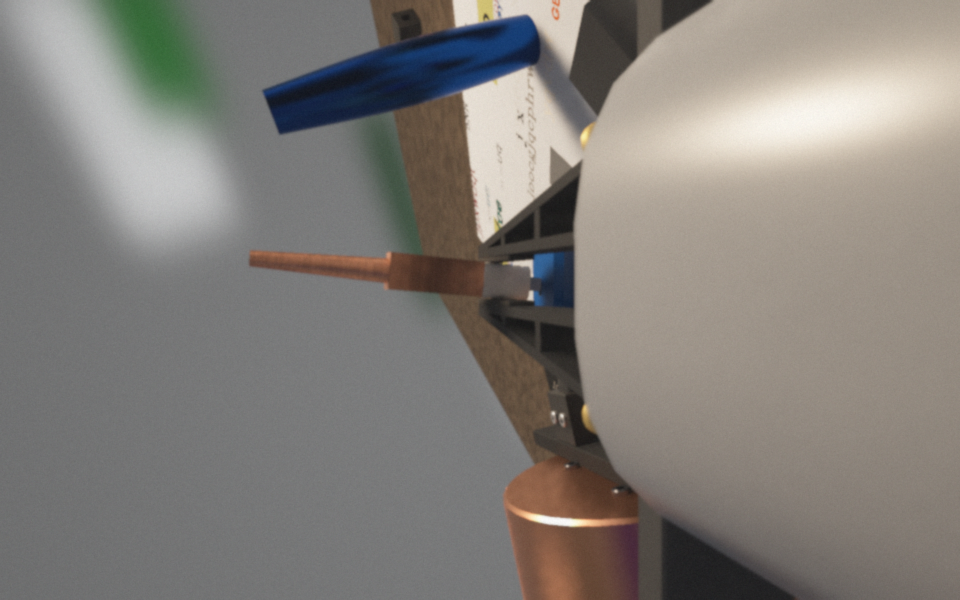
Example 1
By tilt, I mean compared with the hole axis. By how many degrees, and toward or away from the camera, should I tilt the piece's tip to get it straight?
7 degrees, toward the camera.

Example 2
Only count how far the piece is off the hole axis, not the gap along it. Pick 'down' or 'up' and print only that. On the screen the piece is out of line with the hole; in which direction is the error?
up

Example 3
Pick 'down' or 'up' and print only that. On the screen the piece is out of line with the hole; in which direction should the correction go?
down

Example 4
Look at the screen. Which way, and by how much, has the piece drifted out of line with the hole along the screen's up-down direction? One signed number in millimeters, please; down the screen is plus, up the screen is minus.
-1 mm

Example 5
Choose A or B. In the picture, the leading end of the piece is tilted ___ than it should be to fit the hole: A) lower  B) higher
A

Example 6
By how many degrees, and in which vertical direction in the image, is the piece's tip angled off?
5° down
